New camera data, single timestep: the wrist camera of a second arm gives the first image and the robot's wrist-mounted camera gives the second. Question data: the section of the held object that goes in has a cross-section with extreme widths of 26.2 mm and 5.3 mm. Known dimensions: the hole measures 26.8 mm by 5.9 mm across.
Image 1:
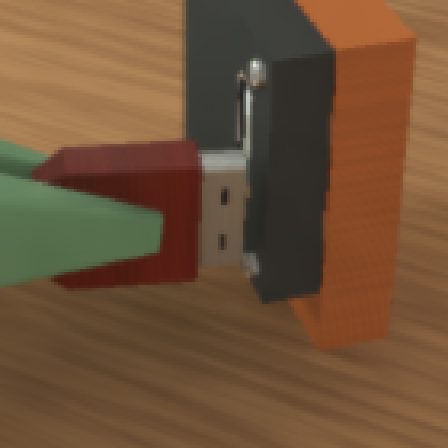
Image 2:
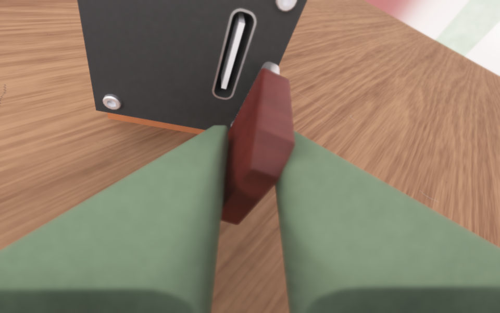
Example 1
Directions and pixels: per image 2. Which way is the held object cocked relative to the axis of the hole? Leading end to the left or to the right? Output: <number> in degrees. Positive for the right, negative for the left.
8.4
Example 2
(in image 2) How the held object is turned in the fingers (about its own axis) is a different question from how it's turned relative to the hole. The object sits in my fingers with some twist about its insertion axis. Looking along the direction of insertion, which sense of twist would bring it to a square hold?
Counterclockwise
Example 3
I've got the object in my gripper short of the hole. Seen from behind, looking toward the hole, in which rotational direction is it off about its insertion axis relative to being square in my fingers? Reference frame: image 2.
Clockwise
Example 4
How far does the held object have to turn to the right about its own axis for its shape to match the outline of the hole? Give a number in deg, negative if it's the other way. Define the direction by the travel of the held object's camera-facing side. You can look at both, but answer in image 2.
-6.3
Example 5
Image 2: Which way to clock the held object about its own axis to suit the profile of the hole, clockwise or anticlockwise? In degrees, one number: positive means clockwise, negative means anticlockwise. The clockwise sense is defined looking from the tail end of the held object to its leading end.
-6.3
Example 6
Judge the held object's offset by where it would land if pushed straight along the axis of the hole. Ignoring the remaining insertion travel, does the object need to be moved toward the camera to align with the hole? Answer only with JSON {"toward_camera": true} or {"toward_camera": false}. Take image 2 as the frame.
{"toward_camera": true}
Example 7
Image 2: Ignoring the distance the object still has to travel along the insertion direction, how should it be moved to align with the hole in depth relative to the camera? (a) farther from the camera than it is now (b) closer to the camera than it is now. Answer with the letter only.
b
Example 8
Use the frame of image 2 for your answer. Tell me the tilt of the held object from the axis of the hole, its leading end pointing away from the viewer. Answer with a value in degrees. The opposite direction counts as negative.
3.9
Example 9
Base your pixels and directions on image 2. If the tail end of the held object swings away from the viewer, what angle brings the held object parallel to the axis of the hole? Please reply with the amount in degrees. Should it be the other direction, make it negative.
3.9
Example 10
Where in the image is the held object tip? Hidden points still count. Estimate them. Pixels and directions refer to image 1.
(243, 208)
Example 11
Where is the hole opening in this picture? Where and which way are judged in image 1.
(243, 139)
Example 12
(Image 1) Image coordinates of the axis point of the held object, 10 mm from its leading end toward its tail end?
(190, 211)
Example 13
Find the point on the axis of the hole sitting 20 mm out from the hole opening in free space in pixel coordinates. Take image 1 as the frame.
(142, 155)
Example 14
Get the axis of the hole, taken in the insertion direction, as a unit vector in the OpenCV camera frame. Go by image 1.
[0.96, -0.15, 0.22]
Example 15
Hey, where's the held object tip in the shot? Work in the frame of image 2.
(254, 98)
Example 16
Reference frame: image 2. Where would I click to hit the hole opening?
(232, 60)
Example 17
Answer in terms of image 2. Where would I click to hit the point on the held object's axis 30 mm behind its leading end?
(247, 167)
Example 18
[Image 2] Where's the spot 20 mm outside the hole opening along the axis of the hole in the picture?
(234, 101)
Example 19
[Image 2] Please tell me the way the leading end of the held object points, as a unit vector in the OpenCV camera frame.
[0.07, -0.72, 0.69]
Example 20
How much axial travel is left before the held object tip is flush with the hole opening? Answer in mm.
3.1 mm
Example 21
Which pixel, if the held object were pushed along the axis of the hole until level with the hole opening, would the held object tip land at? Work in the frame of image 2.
(253, 92)
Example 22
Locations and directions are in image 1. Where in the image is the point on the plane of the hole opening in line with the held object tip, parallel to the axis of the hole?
(258, 205)
